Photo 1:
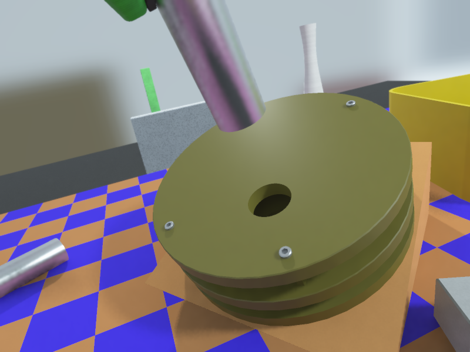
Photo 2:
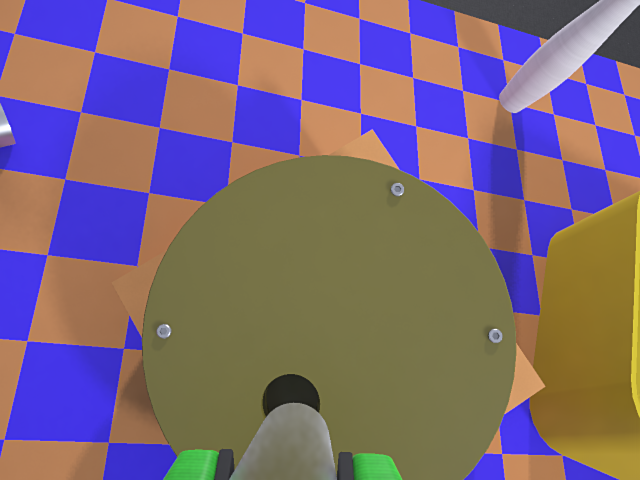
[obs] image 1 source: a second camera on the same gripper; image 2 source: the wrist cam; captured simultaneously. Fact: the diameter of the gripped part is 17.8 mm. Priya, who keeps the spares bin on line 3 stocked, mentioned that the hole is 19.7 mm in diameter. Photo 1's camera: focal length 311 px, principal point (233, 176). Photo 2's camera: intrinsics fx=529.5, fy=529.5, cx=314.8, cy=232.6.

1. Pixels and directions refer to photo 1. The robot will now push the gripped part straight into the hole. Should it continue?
Not yet. Shift the gripped part 3.0 mm to the left and 2.3 mm further from the camera. Then slide it straight in.
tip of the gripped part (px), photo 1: (241, 116)
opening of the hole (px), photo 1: (269, 199)
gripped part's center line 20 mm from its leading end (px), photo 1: (217, 62)
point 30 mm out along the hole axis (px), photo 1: (245, 145)
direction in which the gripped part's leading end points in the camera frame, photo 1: [0.38, 0.71, 0.59]
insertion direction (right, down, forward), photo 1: [0.37, 0.72, 0.59]
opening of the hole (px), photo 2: (290, 404)
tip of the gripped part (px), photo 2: (294, 439)
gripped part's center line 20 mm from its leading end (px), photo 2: (290, 457)
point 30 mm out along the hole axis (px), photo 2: (287, 418)
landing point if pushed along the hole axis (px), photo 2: (297, 414)
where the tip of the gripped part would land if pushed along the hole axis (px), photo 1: (277, 200)
